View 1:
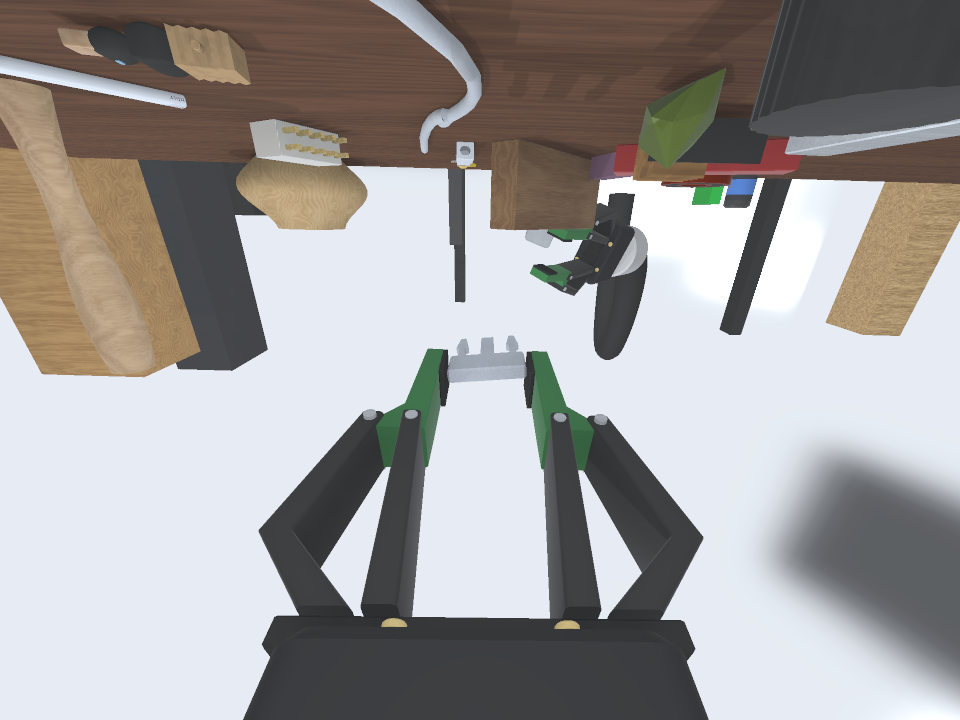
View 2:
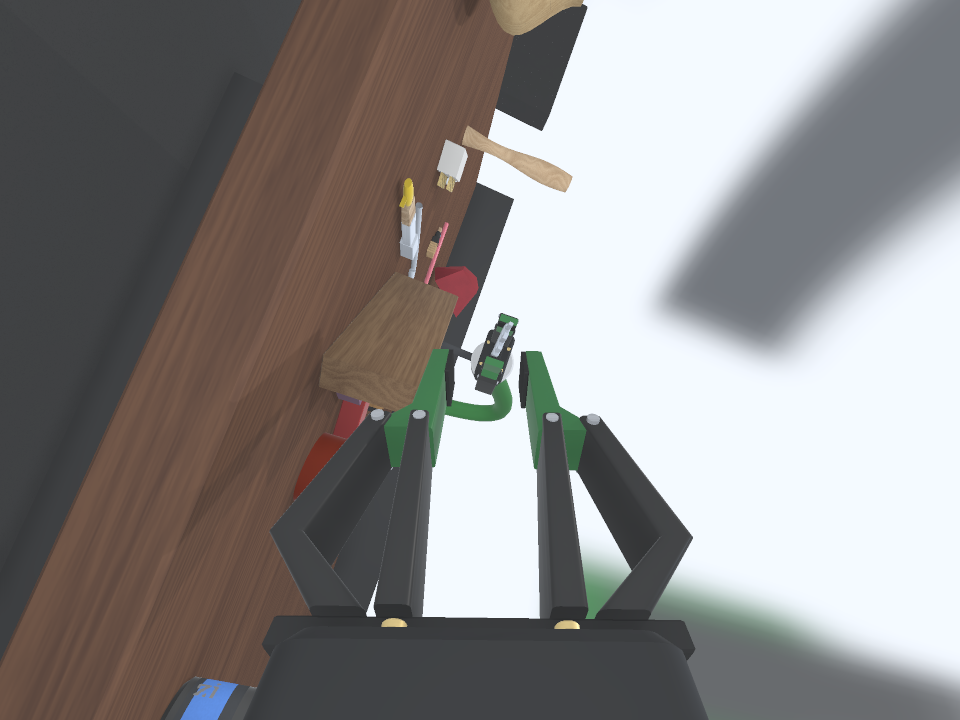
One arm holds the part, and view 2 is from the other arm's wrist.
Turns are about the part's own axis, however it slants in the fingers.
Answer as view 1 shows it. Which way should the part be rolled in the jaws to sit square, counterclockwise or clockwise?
clockwise
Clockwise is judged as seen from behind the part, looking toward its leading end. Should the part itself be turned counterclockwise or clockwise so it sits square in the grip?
clockwise
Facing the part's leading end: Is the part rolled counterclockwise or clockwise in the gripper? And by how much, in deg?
clockwise, 6°
